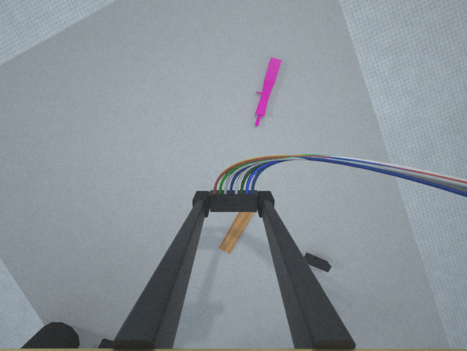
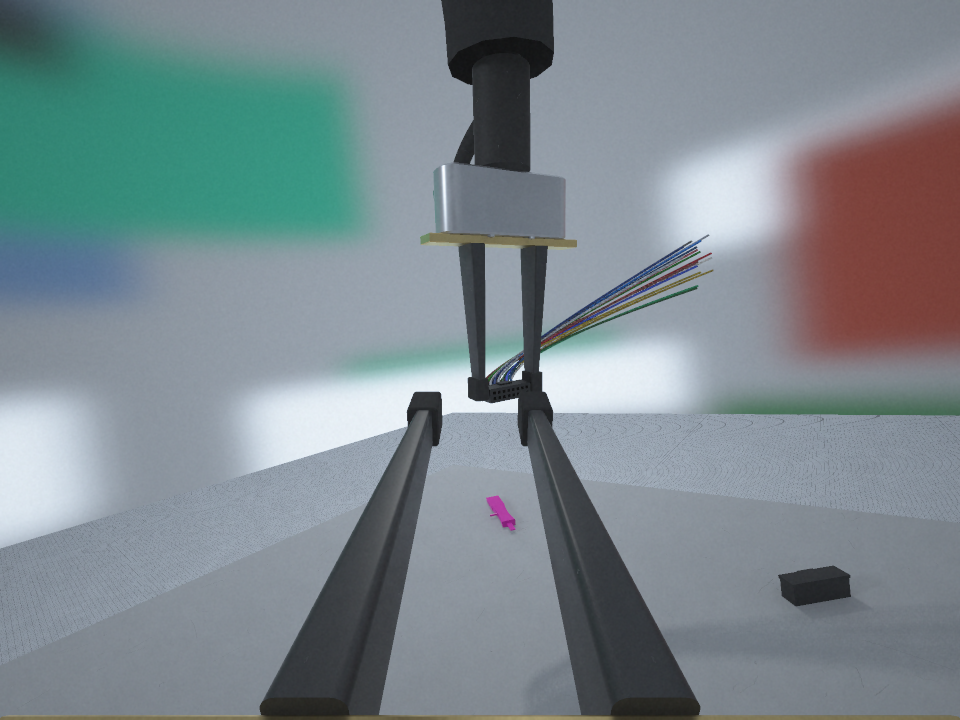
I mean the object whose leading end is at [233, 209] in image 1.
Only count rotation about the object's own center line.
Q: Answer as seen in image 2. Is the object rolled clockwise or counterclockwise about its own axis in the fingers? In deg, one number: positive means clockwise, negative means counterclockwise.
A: -2
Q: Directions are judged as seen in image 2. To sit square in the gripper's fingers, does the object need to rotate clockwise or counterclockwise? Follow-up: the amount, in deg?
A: Clockwise, 2 deg
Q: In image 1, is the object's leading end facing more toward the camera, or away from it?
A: Away
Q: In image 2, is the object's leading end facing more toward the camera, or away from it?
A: Toward
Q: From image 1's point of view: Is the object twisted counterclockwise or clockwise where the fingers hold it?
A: Clockwise
